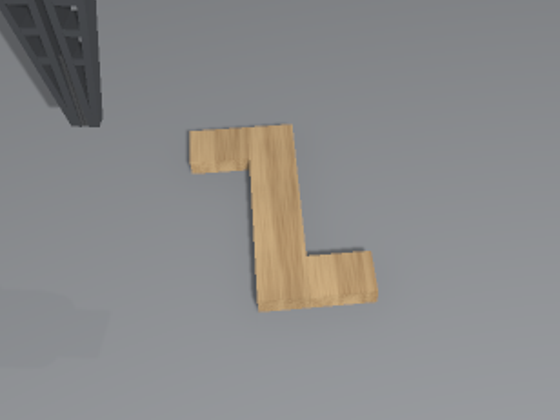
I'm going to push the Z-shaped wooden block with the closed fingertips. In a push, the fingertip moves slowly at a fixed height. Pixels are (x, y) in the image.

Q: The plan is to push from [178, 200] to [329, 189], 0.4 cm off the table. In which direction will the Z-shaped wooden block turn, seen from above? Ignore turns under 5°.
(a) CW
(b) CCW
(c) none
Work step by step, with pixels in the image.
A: In the image, it goes mostly right.
The center of mass is at [277, 210].
The push's line passes above the center of mass.
Pushing right, above the center of mass, turns it clockwise.
Answer: a
